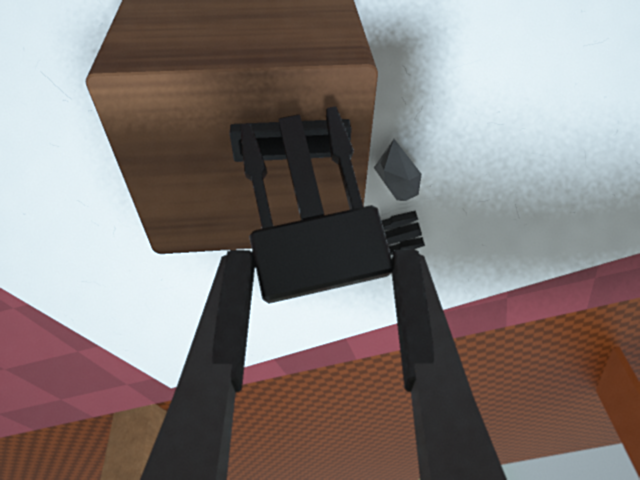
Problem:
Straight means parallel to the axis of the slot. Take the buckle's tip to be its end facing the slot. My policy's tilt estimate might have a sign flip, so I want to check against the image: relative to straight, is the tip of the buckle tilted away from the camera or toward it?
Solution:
The tip is tilted toward the camera.
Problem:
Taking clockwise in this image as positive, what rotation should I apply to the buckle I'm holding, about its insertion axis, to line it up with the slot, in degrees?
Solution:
+3°
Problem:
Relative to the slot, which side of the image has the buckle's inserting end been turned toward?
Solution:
Left
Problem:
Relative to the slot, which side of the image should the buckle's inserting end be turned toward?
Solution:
Right
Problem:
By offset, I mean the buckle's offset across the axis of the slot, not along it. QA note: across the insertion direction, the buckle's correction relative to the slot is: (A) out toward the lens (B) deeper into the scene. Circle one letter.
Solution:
B
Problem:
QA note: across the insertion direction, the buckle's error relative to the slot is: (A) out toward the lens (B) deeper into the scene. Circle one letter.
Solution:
A
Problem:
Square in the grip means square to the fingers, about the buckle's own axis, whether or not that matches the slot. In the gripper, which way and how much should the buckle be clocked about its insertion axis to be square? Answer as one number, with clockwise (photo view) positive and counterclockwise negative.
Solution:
-2°
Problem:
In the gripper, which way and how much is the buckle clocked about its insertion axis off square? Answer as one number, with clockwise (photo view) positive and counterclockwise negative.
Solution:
2°
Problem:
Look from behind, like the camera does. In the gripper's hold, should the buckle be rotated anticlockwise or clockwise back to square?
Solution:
It should be rotated anticlockwise by 2 degrees.
